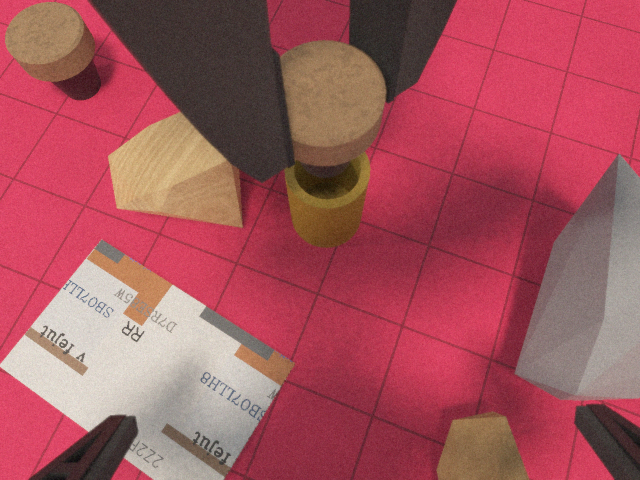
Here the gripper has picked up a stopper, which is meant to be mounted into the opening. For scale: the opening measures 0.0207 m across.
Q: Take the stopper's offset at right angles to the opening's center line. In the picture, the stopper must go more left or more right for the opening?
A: More right
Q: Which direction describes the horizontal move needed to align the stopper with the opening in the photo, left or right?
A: Right
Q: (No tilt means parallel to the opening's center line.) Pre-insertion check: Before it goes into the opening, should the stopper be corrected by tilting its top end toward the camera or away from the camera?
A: Its top end should be tilted 2° away from the camera.
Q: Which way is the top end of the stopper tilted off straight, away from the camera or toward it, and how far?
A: Toward the camera, 2 degrees
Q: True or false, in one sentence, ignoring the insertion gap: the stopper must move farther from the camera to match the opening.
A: True, it must move farther from the camera.
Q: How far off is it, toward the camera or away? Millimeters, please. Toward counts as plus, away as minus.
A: +0.8 mm
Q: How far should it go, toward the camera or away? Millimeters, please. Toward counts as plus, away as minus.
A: -0.8 mm
